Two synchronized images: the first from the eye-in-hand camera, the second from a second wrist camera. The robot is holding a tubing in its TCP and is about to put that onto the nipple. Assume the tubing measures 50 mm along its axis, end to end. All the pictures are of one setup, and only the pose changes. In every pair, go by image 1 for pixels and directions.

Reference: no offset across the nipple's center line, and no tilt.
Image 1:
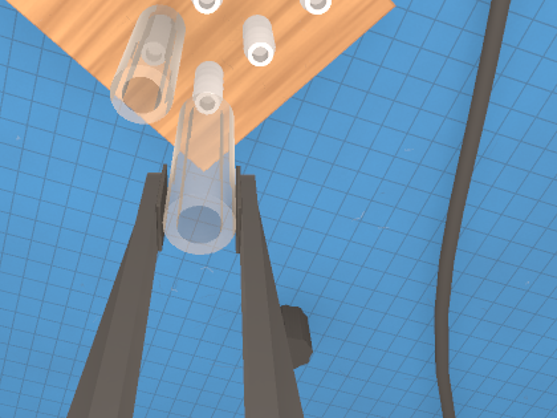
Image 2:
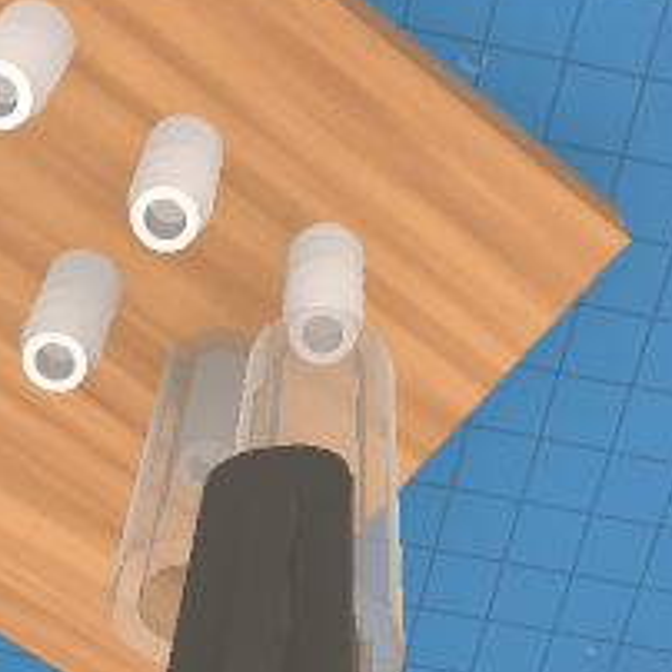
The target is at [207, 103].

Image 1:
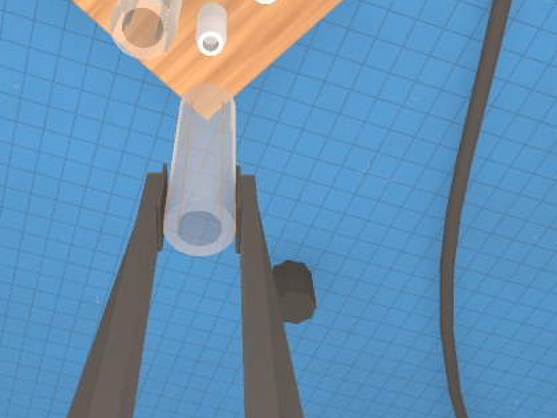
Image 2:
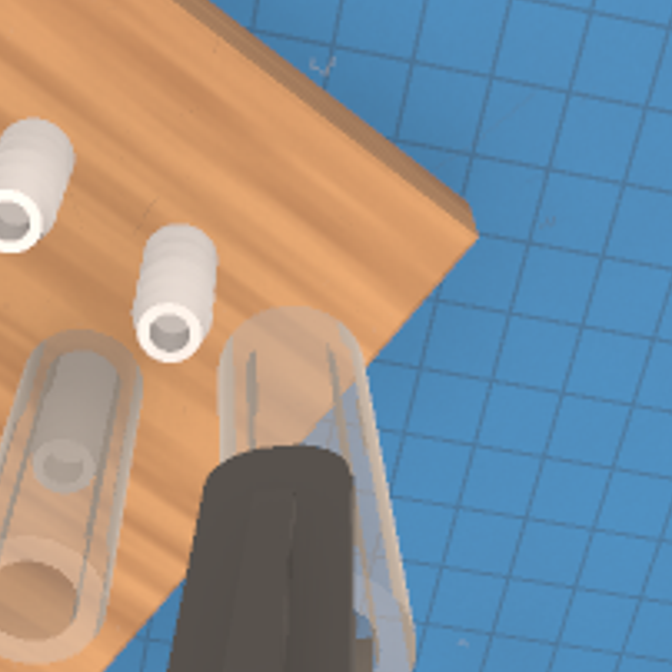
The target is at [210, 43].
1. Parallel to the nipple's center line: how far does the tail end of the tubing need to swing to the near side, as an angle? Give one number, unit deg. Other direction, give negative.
2

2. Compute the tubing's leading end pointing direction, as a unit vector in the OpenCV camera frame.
[0.02, -0.57, 0.82]

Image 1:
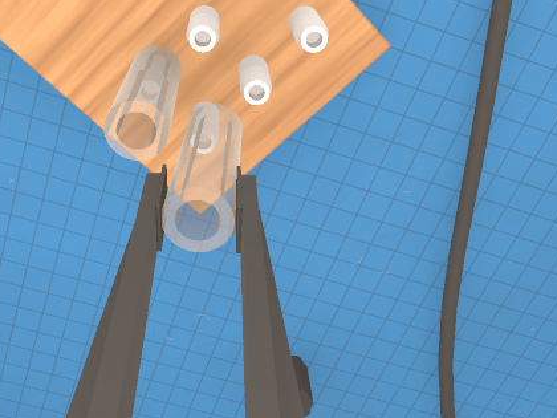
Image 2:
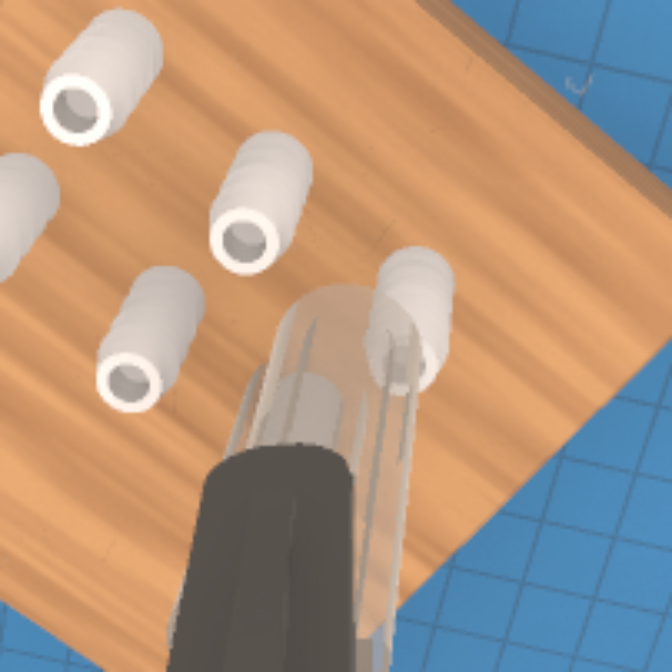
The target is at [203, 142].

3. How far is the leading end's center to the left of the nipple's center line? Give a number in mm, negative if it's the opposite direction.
-3

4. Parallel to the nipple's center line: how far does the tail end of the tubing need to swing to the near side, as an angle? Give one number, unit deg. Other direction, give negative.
0

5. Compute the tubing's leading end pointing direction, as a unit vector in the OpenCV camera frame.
[0.06, -0.43, 0.90]
